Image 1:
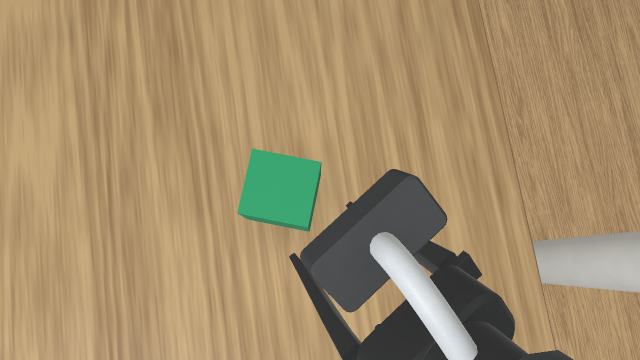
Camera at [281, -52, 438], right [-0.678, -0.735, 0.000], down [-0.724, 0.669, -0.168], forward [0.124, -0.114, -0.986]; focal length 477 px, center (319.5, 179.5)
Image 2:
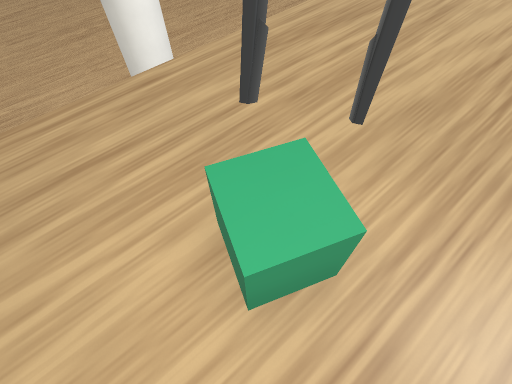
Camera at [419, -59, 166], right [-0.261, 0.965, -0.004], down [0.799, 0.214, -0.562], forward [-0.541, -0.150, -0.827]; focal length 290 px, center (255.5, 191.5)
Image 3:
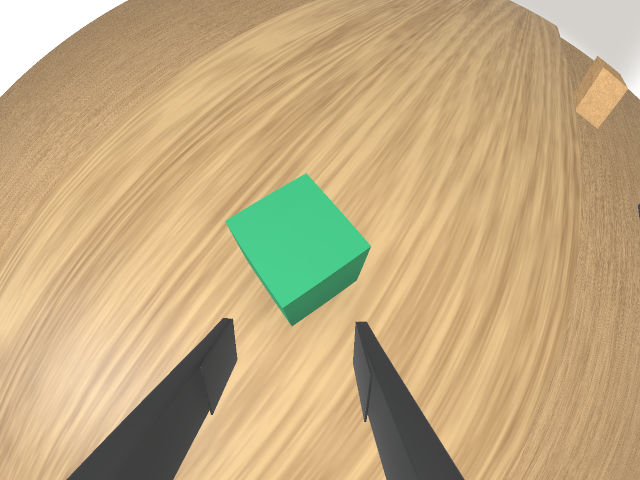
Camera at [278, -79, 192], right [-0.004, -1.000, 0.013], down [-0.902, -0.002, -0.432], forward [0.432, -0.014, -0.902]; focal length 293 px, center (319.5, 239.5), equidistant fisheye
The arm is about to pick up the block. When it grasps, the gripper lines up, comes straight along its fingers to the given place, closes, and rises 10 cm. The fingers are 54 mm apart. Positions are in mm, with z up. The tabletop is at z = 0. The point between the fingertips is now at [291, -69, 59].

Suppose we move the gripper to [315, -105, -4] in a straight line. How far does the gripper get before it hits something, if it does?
About 39 mm
